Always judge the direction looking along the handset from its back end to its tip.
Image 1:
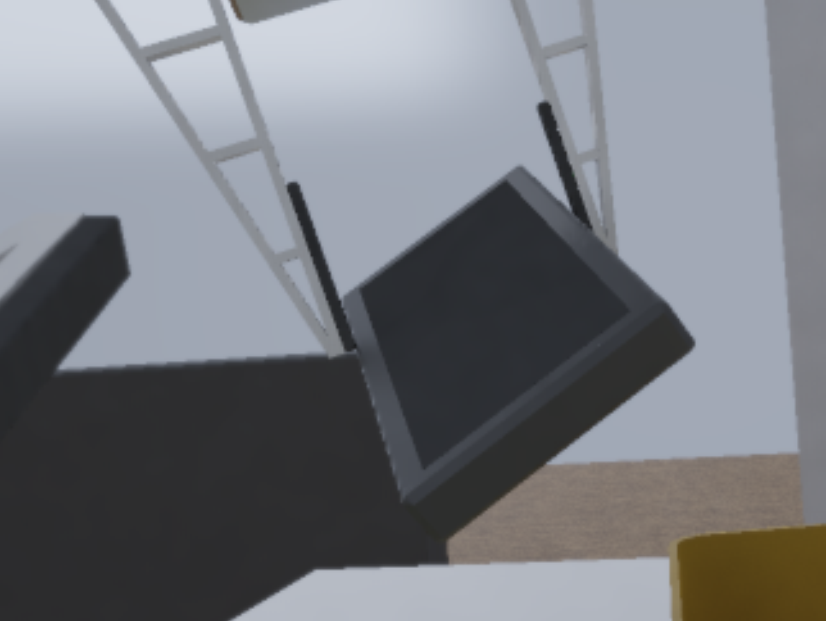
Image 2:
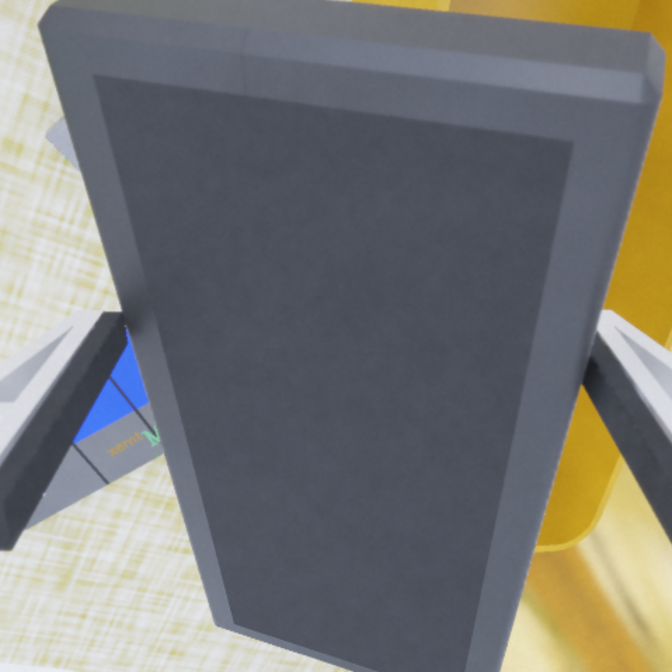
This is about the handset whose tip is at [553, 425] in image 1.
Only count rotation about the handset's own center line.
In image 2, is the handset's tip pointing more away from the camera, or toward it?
away

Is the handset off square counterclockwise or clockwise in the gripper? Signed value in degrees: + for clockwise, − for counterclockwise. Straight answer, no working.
19

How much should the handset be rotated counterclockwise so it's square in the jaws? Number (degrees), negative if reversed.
19
